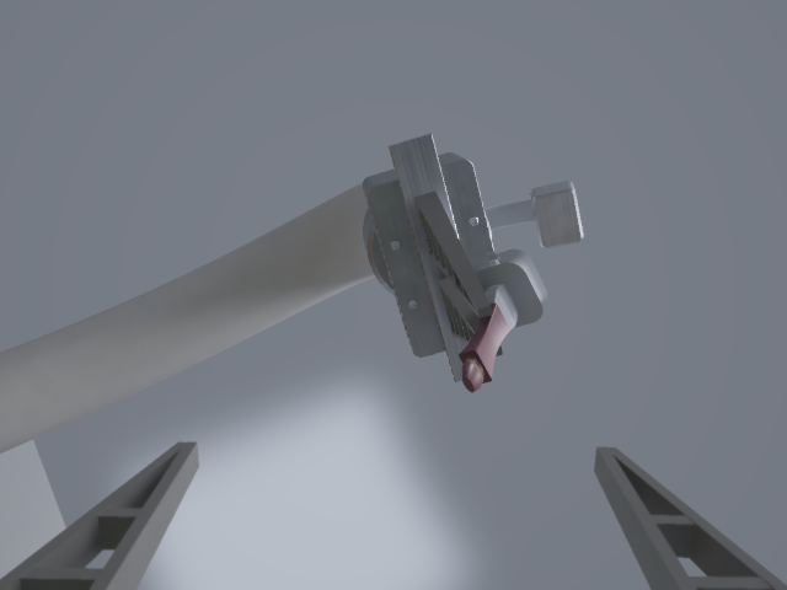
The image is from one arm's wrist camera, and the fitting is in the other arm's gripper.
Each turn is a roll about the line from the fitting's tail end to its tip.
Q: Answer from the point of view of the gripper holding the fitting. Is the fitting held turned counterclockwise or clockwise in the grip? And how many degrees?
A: clockwise, 11°
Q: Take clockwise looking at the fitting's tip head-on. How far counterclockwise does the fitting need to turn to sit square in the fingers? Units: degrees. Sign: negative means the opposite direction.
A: -11
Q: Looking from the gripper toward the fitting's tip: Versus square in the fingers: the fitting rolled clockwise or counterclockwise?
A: clockwise
